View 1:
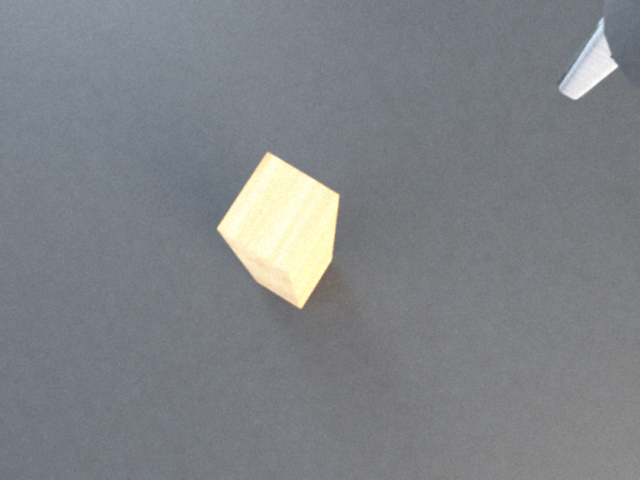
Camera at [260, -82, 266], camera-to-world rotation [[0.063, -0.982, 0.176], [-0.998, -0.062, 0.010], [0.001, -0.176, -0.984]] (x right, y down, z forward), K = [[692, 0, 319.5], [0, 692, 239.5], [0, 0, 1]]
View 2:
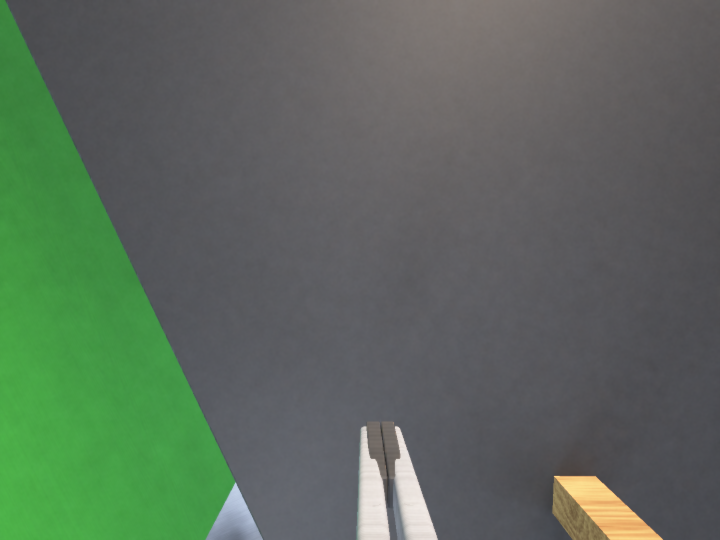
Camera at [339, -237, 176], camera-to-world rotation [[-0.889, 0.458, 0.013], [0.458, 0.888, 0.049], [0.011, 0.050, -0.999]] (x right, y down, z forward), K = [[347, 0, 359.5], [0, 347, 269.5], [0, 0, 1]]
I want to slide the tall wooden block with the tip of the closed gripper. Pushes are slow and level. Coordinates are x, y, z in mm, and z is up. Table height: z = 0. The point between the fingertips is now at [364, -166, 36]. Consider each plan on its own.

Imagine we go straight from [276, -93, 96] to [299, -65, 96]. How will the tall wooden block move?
It starts to tip over.

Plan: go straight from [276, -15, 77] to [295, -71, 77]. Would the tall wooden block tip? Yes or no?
Yes

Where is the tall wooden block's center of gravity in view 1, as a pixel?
[288, 248]

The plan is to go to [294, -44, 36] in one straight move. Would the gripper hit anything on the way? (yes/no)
yes

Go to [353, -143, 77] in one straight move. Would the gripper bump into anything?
No
